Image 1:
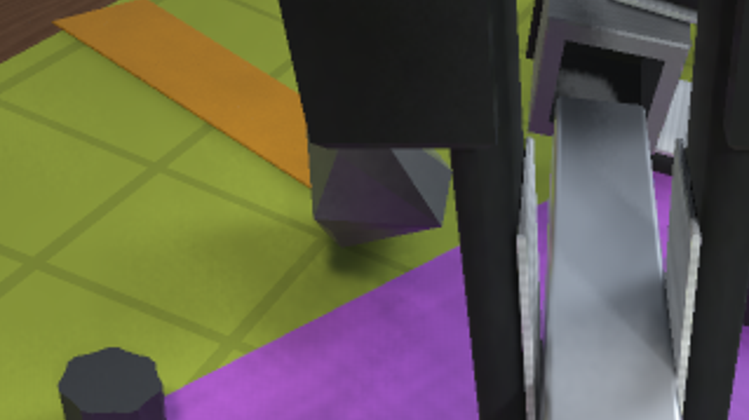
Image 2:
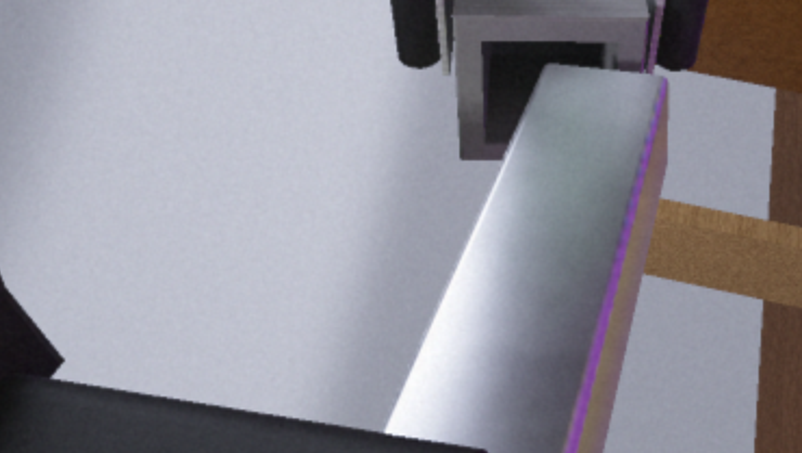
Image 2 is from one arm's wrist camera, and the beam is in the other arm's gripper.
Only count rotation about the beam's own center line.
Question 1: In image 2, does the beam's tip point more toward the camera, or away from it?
Away

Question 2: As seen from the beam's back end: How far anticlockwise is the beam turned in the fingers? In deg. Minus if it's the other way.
-6

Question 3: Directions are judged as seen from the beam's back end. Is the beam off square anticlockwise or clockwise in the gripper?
Clockwise
